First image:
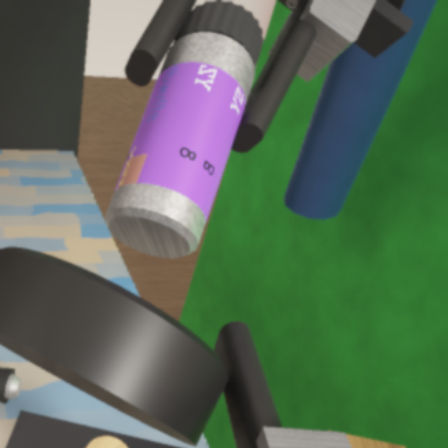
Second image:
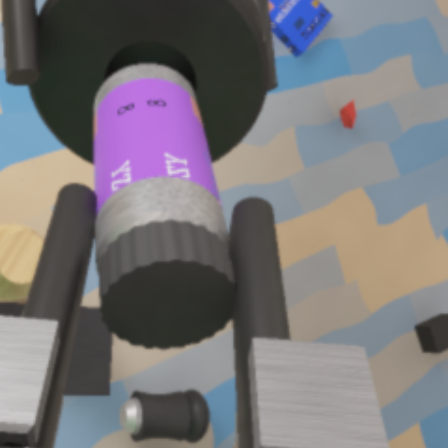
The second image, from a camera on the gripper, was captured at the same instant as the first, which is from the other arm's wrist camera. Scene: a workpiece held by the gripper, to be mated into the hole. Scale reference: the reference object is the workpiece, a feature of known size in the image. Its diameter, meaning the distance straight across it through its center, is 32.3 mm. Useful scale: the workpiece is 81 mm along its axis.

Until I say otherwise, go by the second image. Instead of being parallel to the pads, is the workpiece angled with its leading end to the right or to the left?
Left
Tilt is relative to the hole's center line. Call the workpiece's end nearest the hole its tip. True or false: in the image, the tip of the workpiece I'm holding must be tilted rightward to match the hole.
True
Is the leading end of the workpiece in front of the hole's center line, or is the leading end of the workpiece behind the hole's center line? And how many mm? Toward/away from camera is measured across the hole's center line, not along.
In front, 7 mm
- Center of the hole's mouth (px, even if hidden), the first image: (103, 314)
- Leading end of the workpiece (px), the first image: (148, 238)
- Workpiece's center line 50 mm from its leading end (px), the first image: (193, 111)
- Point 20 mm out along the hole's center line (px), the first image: (130, 264)
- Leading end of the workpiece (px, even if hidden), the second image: (145, 106)
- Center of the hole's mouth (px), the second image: (150, 84)
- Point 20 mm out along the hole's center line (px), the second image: (146, 113)
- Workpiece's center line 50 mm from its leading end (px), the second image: (158, 212)
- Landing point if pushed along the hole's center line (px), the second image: (151, 65)
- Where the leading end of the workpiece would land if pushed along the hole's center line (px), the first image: (108, 311)
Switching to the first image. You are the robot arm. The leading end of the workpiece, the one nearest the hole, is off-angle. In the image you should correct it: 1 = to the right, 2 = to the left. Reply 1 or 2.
2
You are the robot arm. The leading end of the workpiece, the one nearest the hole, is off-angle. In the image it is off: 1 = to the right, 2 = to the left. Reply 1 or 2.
1
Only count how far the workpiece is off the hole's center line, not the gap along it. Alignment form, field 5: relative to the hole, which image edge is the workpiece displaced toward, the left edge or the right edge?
Right edge
